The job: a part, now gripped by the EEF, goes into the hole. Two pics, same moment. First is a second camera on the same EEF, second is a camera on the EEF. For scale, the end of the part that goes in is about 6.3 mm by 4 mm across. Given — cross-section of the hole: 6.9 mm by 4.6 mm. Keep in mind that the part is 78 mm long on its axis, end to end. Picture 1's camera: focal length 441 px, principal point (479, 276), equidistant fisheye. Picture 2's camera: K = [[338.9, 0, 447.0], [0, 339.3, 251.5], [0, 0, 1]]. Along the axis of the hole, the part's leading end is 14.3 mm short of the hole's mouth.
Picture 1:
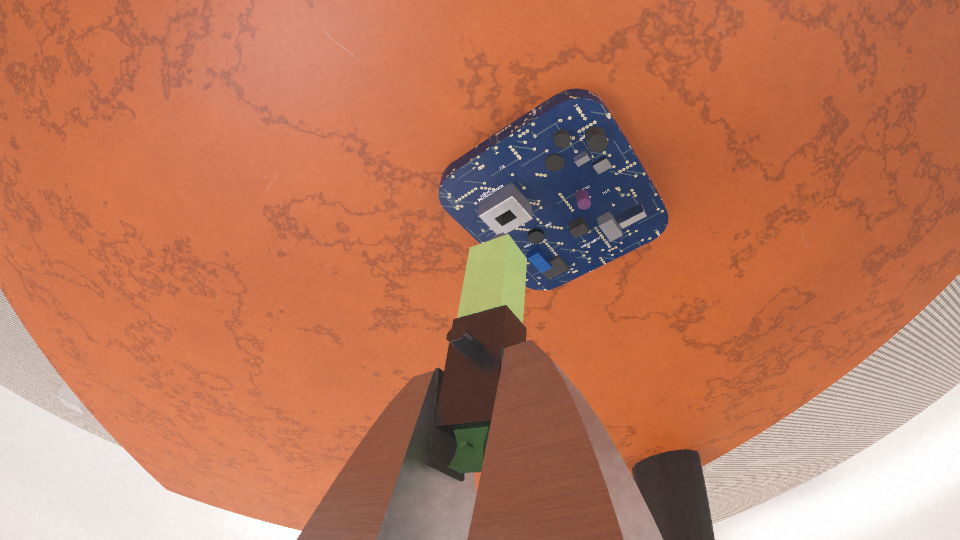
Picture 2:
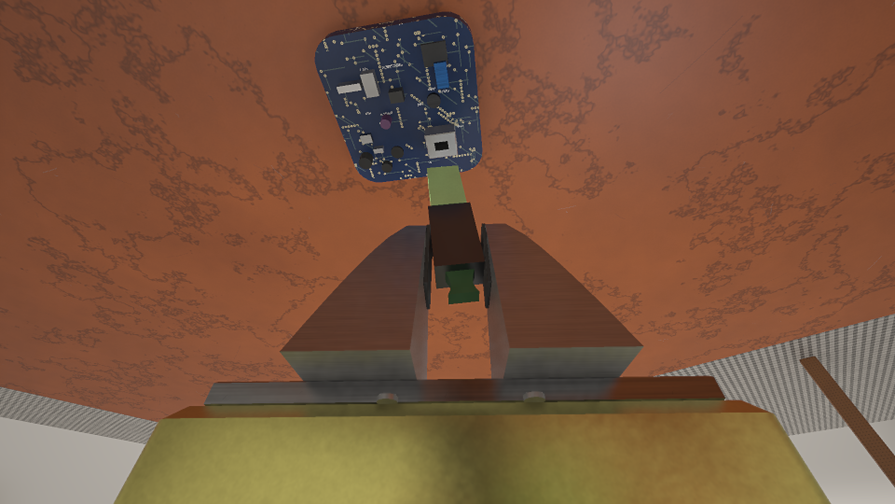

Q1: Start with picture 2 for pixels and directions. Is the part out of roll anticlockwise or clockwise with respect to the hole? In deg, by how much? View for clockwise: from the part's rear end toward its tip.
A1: clockwise, 7 degrees
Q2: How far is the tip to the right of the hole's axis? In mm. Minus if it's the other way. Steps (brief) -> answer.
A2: Tip at (441, 169), hole at (441, 146)
Gap along the axis ≈ 14.3 mm
Pushed straight in, it lands at (441, 153)
Its miss has a component of 0.3 px to the right
Scale that way ≈ 1.96 px/mm
Offset = 0.3 / 1.96 = 0.2 mm
Answer: 0.2
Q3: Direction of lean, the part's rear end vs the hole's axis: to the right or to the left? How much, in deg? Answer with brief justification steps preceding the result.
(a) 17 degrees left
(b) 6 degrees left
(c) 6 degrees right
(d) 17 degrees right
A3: Tip at (441, 169)
50 mm back along its center line: (453, 239)
If it were straight, that would be at (439, 241)
The difference has a component of 13.9 px to the right
At about 2.61 px/mm, that's 13.9 / 2.61 = 5.3 mm
Its rear end leans asin(5.3 / 50) = 6° that way, so its tip points to the left
Answer: c
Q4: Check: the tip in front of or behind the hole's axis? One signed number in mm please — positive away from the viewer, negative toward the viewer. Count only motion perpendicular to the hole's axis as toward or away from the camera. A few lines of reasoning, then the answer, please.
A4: Picture 2: tip at (441, 169), hole at (441, 146)
Picture 1: tip at (500, 236), hole at (505, 218)
Let g be the gap along the axis, d the offset away from picture 2's camera, and s the offset to the right in picture 2
s ≈ 0.1 mm
In picture 2 it looks 10.7 mm out along the axis: 0.49 g + 0.87 d = 10.7
In picture 1 it looks 5.9 mm out along the axis: 0.62 g - 0.71 d + 0.33 s = 5.9
Solving: g = 14.3 mm, d = 4.2 mm
Answer: 4.2
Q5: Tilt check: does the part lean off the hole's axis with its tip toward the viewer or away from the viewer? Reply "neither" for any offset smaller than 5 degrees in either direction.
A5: neither
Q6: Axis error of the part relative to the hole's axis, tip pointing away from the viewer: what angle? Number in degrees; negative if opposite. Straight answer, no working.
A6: 1
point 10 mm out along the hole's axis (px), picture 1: (506, 236)
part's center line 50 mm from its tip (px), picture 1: (484, 368)
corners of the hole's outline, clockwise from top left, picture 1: (494, 218), (509, 209), (517, 217), (501, 226)
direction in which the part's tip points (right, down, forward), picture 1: [0.11, -0.76, 0.64]
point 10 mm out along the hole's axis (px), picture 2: (441, 156)
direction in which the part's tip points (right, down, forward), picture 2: [-0.11, -0.71, 0.69]
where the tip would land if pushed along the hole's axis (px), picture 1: (500, 209)
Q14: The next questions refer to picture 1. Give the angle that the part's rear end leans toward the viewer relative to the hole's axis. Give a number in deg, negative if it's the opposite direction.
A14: -3
